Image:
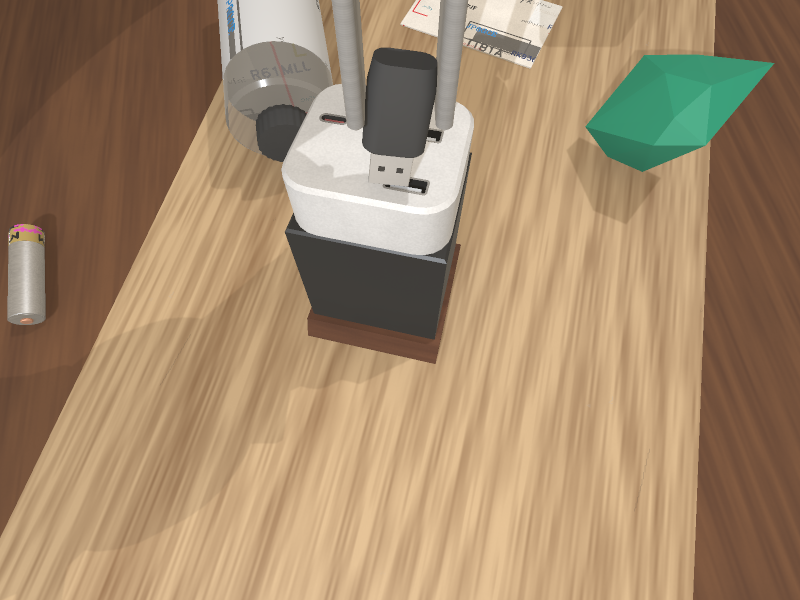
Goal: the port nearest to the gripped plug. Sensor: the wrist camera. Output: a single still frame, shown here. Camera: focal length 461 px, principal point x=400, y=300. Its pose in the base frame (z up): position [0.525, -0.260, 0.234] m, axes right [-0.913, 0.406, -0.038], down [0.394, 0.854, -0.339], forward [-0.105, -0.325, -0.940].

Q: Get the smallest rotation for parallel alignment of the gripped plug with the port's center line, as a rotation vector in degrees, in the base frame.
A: [-4, 10, 1]
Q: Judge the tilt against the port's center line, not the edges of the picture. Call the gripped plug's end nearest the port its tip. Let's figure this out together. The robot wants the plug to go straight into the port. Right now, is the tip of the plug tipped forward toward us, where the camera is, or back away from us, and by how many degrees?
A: Forward toward us, 7 degrees.
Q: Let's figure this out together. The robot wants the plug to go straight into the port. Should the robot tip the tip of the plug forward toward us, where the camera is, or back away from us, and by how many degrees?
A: Back away from us, 7 degrees.
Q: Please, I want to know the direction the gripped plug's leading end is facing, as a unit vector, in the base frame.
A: [0.27, 0.19, -0.95]
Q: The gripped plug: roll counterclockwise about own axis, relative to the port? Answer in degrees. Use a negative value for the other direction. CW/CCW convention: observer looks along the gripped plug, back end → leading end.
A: 13
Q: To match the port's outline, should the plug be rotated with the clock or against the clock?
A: with
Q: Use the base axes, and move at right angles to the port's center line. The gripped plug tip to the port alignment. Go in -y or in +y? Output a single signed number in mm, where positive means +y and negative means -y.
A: 2.6
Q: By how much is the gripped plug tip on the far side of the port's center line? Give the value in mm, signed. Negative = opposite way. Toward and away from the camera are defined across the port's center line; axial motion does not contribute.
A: 0.6
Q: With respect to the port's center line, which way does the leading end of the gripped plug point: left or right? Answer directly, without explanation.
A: left
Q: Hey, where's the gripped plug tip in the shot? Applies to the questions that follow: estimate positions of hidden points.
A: x=388, y=180
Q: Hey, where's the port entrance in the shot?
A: x=406, y=184
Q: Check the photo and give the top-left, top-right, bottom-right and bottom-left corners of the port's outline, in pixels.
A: x=388, y=174, x=428, y=181, x=424, y=193, x=384, y=186
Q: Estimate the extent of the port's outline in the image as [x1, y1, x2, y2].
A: [384, 174, 428, 193]
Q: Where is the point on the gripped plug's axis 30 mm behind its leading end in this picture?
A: x=401, y=84
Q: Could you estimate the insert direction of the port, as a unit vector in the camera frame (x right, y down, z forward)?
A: [0.00, 0.48, 0.88]
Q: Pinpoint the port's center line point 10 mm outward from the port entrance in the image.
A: x=406, y=159
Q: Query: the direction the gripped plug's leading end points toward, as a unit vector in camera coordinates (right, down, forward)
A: [-0.13, 0.59, 0.80]
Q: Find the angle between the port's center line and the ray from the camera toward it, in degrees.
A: 43°
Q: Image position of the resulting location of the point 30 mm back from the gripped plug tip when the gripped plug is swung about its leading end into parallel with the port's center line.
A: x=385, y=93
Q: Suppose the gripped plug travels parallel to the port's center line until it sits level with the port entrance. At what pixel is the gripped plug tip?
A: x=388, y=183
